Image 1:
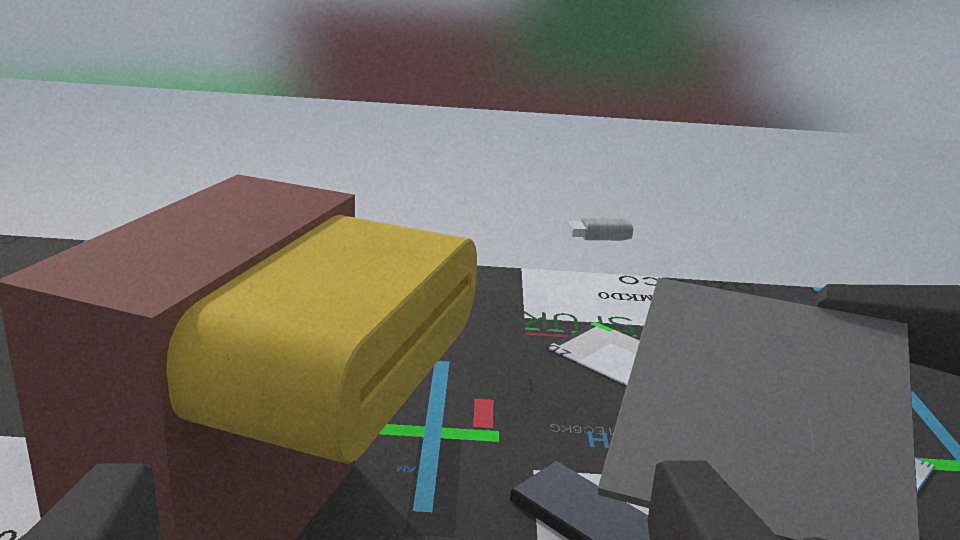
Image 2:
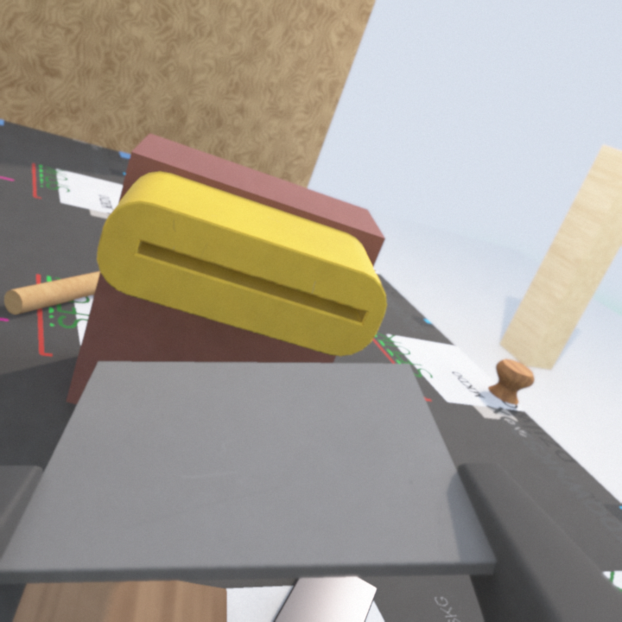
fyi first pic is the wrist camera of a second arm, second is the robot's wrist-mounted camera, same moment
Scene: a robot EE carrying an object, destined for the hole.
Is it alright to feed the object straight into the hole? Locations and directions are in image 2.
No. Roll the object 17.7 deg clockwise, as seen from its back end. Then slide it straight in.
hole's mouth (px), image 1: (424, 329)
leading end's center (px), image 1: (631, 372)
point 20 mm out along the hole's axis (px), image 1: (499, 346)
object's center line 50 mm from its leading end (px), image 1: (859, 423)
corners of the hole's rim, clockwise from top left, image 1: (471, 272), (470, 284), (361, 406), (361, 390)
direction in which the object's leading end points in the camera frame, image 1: [-0.94, -0.18, 0.28]
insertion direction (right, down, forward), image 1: [-0.94, -0.18, 0.27]
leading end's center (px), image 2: (256, 367)
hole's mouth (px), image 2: (255, 284)
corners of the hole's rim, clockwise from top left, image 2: (139, 241), (366, 312), (361, 323), (136, 253)
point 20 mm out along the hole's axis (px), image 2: (255, 310)
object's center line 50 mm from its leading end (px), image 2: (254, 521)
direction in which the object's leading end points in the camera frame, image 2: [-0.07, -0.39, 0.92]
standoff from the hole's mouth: 52.2 mm
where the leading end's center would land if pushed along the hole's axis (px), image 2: (256, 283)
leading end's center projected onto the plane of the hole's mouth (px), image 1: (424, 328)
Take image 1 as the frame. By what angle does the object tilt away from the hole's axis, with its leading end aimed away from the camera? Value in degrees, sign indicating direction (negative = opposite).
0.3
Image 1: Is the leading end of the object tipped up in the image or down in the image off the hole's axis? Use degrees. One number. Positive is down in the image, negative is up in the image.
-0.2
